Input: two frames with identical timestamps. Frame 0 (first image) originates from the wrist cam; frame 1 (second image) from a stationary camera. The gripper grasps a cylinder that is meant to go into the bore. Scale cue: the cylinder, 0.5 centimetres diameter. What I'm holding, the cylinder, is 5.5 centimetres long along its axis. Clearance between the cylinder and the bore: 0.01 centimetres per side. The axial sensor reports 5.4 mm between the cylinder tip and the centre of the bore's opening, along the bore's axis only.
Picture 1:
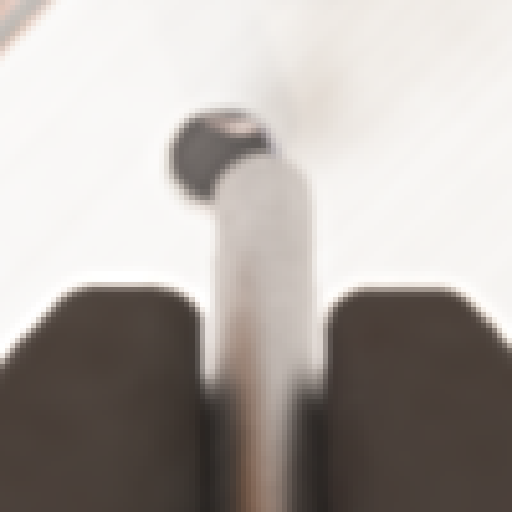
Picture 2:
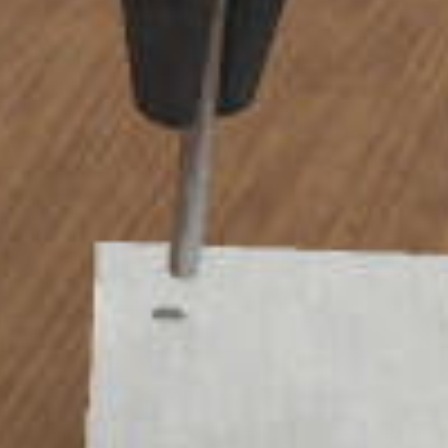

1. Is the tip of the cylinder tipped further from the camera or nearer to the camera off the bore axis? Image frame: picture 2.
nearer

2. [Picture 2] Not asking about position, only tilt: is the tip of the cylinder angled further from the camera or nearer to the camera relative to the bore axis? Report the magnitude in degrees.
nearer, 2°

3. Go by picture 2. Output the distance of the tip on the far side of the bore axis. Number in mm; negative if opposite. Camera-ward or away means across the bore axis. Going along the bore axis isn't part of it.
1.9

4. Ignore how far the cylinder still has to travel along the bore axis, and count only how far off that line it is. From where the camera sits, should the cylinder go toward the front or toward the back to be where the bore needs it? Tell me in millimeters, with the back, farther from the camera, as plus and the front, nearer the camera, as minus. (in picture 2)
-1.9 mm

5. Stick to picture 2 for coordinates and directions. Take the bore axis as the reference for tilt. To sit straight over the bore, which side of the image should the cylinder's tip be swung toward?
Right
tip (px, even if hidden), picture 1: (264, 197)
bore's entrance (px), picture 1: (220, 163)
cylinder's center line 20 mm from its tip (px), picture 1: (264, 342)
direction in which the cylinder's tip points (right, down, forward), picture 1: [0.02, -0.35, 0.94]
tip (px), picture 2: (182, 276)
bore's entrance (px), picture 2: (169, 312)
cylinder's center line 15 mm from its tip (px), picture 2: (191, 186)
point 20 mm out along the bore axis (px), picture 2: (176, 194)
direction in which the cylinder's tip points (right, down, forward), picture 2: [-0.04, 0.90, 0.44]
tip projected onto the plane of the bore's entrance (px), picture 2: (180, 307)
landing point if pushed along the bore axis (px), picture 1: (270, 162)

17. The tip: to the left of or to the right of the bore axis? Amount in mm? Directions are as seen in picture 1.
right, 2.5 mm

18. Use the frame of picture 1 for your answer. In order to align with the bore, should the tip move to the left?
yes
